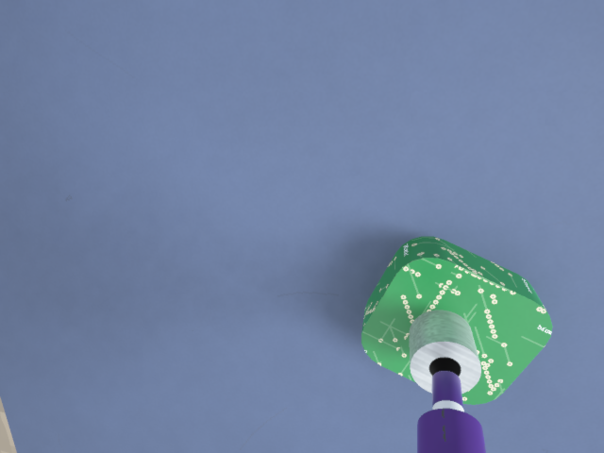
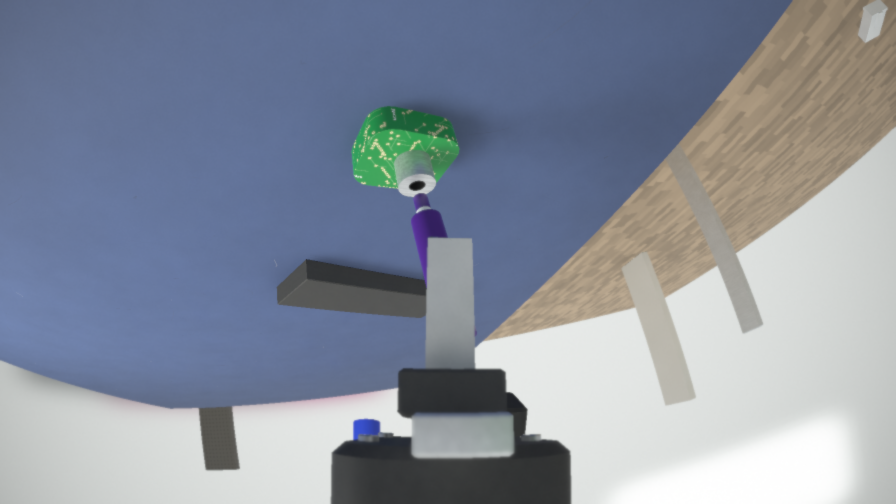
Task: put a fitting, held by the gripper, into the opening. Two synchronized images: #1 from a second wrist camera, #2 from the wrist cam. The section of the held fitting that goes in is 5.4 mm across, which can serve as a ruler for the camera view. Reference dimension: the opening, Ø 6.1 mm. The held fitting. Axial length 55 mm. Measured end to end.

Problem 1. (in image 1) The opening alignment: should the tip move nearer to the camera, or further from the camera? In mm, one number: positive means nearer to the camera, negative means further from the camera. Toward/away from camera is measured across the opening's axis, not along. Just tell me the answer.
-1.3

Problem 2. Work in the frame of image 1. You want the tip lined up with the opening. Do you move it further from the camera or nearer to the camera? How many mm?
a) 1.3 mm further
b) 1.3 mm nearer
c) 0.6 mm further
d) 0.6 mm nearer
a

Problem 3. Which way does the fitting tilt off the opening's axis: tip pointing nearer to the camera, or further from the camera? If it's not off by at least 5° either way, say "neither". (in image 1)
nearer

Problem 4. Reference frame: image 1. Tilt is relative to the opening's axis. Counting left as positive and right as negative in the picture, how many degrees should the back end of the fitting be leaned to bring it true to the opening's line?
-3°

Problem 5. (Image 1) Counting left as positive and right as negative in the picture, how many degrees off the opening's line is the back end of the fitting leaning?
3°
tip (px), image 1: [445, 379]
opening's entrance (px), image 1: [444, 369]
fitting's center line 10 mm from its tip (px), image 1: [449, 426]
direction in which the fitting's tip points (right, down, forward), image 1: [0.23, -0.51, 0.83]
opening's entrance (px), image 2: [417, 185]
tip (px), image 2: [420, 197]
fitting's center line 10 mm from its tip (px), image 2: [425, 218]
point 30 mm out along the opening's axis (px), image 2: [432, 259]
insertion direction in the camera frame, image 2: [-0.21, -0.89, 0.41]
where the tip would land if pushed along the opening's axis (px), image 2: [418, 187]
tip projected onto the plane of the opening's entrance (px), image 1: [443, 364]

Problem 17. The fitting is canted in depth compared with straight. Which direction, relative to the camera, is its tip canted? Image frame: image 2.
Away from the camera

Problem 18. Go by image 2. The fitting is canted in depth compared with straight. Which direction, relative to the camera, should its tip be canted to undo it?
Toward the camera
